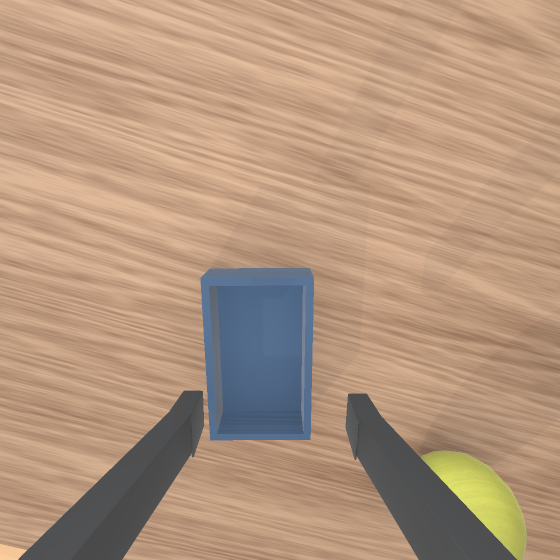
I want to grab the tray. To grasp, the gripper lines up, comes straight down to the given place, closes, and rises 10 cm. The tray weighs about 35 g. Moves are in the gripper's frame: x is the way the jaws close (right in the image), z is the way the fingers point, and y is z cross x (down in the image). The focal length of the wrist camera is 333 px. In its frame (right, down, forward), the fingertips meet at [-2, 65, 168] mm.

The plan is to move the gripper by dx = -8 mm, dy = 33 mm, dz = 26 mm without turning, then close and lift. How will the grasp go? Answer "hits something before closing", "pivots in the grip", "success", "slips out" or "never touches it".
success
